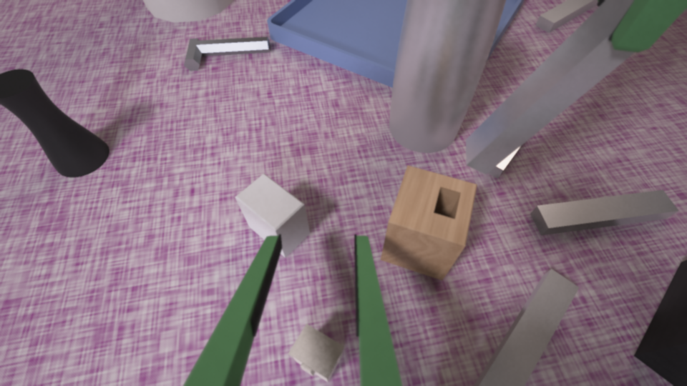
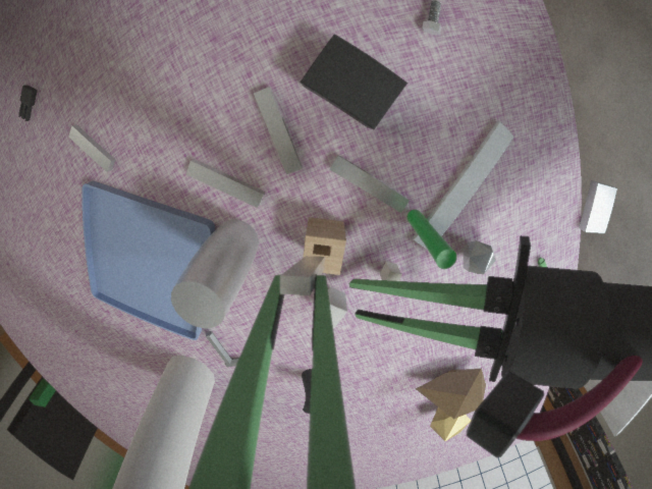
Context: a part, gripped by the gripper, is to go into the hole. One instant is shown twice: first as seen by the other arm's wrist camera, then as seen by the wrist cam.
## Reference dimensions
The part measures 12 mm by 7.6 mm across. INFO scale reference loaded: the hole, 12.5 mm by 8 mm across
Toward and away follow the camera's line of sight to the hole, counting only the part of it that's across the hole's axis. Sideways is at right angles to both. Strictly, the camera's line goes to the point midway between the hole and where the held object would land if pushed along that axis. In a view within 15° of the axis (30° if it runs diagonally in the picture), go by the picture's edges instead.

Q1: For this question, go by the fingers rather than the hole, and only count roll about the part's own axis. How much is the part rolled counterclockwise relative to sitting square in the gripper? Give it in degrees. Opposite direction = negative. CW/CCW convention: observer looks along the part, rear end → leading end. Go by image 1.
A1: -1
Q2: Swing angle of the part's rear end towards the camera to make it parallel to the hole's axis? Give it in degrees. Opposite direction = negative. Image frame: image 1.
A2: 11
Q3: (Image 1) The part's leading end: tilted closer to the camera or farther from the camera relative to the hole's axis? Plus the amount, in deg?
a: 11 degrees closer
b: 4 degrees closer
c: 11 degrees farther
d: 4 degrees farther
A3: a
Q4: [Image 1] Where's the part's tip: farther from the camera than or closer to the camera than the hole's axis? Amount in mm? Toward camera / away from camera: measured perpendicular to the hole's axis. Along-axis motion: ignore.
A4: 5.0 mm farther
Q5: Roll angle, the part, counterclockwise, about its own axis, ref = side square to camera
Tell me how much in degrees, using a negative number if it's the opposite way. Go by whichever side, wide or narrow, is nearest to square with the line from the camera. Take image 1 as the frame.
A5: 32
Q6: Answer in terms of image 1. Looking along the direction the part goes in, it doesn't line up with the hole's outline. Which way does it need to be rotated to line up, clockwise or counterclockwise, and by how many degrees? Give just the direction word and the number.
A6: clockwise 8
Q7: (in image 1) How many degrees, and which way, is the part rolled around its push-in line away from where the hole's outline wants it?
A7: 8° counterclockwise.
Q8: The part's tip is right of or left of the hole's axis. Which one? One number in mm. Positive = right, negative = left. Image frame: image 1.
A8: 2.0
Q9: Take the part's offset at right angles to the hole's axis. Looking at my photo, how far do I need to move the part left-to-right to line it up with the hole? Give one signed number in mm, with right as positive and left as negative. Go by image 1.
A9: -2.0 mm
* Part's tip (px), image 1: x=475, y=156
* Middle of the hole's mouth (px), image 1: x=447, y=202
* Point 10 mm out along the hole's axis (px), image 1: x=454, y=187
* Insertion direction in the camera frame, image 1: [-0.01, 0.54, 0.84]
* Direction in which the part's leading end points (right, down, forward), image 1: [-0.38, 0.51, 0.77]
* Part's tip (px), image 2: x=315, y=262
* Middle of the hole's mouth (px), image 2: x=322, y=250
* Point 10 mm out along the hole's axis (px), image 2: x=321, y=256
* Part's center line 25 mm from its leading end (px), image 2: x=309, y=268
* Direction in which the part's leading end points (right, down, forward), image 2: [0.08, -0.08, 0.99]
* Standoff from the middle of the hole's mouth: 23.1 mm
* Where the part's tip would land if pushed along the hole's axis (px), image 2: x=316, y=245
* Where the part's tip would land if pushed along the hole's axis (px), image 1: x=457, y=195
